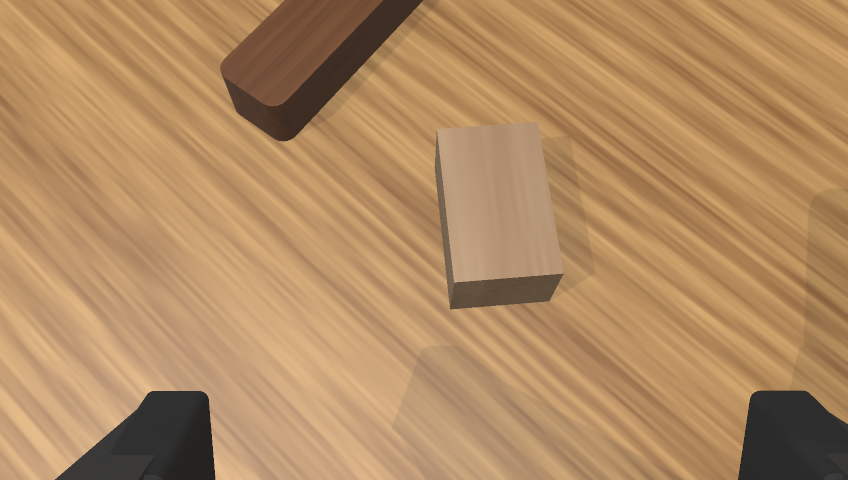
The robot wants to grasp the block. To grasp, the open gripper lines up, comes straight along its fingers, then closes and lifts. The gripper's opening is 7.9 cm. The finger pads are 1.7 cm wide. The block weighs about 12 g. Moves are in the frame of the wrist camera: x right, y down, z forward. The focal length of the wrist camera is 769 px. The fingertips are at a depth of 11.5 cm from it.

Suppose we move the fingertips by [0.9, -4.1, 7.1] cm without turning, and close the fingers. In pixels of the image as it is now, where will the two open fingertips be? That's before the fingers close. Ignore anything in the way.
[331, 197] and [657, 198]

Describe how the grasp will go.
It's held firmly, and lifts cleanly.
